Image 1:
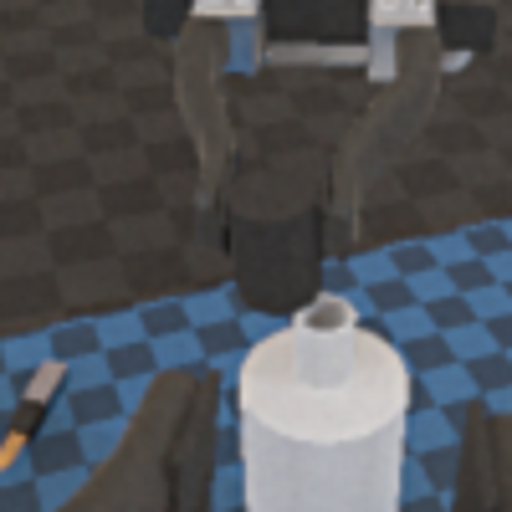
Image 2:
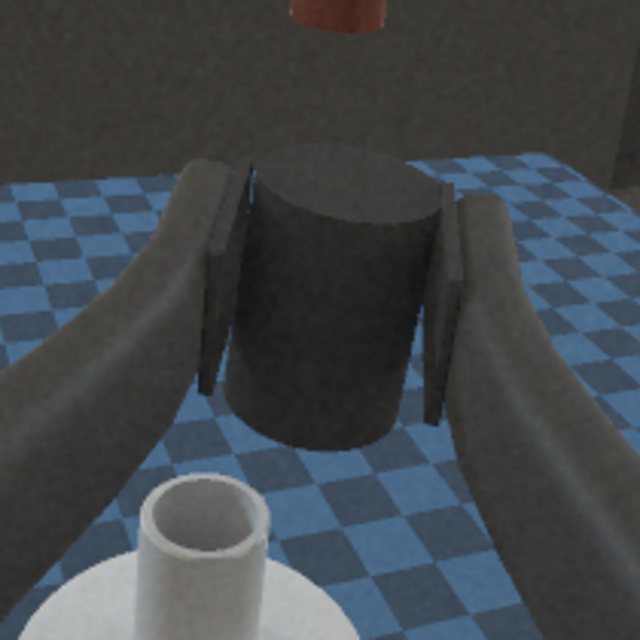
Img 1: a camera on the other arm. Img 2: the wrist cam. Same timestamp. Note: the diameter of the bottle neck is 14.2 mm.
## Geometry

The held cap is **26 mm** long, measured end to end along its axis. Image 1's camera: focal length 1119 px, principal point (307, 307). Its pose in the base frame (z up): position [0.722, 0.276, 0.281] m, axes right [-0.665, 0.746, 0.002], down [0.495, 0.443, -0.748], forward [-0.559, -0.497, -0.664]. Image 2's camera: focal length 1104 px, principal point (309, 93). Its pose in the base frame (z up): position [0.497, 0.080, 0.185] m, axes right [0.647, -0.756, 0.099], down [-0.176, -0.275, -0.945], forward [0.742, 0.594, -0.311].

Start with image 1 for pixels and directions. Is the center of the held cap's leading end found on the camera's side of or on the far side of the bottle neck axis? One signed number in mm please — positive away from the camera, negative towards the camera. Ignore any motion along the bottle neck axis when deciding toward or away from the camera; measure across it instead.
-5
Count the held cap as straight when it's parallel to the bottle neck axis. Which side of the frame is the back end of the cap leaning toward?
Left
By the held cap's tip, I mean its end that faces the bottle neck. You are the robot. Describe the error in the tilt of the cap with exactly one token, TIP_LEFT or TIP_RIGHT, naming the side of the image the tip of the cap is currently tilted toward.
TIP_RIGHT
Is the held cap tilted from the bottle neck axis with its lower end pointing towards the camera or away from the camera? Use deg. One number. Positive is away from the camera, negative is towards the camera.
-0.6
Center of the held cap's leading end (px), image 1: (280, 288)
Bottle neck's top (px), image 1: (325, 314)
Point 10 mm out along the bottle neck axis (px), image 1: (325, 282)
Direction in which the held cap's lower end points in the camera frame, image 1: [0.05, 0.75, 0.66]
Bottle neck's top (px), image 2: (205, 513)
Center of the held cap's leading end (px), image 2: (310, 397)
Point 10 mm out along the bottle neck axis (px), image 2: (212, 435)
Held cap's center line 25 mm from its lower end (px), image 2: (348, 192)
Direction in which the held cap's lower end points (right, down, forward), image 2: [-0.16, 0.94, 0.32]
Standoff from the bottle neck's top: 12 mm
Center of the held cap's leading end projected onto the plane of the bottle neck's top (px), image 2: (299, 489)
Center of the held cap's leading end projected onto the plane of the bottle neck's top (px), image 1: (281, 328)
